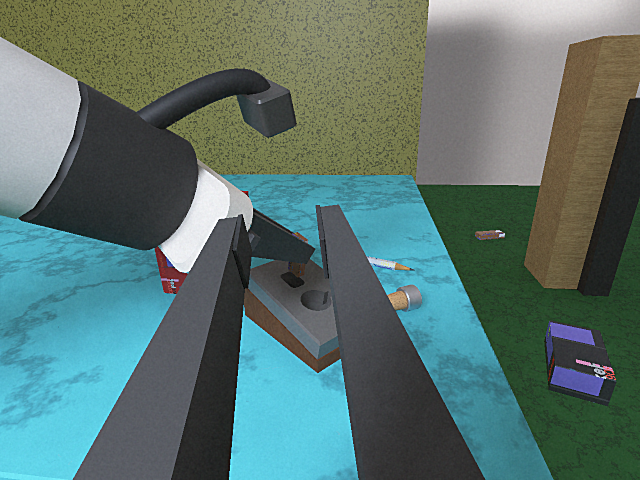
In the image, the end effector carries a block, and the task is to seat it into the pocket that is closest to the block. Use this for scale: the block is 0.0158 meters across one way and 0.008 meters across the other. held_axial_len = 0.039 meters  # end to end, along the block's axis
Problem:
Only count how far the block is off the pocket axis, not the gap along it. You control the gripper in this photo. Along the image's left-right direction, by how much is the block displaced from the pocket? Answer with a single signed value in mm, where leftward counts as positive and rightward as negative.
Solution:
-2.5 mm
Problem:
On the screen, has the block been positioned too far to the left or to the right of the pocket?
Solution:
It has been positioned too far to the right.
